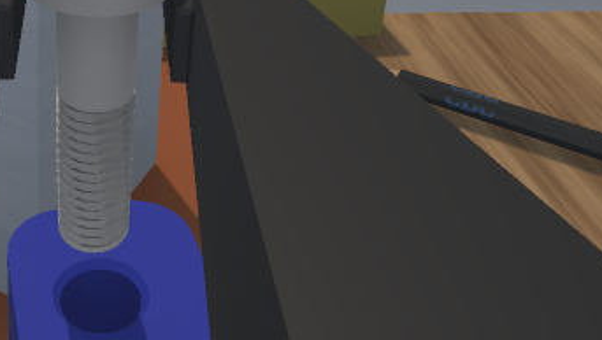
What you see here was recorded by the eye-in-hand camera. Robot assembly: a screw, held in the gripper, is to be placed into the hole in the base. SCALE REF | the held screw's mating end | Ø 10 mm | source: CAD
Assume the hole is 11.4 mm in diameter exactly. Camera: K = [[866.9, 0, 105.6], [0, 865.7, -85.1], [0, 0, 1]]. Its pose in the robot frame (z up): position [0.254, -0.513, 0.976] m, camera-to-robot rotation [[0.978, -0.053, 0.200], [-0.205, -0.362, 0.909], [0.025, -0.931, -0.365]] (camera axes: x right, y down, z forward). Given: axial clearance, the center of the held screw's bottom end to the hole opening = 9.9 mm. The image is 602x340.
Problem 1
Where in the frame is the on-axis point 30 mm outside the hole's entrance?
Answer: (106,110)
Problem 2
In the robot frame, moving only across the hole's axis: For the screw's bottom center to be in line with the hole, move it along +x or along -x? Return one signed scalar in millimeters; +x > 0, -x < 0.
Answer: 0.8
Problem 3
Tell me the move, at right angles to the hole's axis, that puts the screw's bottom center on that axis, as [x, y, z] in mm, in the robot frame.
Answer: [0.8, -2.4, 0.0]
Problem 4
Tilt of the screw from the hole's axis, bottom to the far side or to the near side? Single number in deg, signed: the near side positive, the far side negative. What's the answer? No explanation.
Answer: -6
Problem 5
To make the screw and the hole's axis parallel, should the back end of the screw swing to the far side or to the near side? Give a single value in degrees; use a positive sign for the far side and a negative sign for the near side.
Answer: 6
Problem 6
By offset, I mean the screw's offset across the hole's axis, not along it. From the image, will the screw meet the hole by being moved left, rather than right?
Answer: No
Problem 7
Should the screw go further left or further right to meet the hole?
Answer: right
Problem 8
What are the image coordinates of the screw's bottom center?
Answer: (93,225)
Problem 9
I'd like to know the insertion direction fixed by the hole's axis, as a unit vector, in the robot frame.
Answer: [0.00, 0.00, -1.00]
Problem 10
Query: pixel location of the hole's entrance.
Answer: (100,294)
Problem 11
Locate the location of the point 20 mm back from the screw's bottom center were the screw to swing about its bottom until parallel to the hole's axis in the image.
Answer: (96,100)
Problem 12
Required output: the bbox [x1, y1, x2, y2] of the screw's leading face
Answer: [58, 199, 128, 254]
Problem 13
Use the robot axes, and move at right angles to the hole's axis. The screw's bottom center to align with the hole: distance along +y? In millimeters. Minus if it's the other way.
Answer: -2.4
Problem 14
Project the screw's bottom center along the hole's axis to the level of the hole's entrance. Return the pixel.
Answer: (92,282)
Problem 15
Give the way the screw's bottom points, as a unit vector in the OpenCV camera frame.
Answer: [-0.02, 0.88, 0.47]
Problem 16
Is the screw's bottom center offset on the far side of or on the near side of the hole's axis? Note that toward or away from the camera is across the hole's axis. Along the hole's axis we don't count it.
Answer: far side
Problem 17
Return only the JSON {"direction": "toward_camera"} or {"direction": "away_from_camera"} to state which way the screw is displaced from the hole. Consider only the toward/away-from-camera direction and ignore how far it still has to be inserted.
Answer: {"direction": "away_from_camera"}
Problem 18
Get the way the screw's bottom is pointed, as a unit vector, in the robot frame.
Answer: [0.03, 0.11, -0.99]
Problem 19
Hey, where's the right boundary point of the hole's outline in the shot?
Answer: (141,295)
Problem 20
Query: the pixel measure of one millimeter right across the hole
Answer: 7.2
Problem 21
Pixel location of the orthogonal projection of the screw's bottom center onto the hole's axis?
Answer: (102,237)
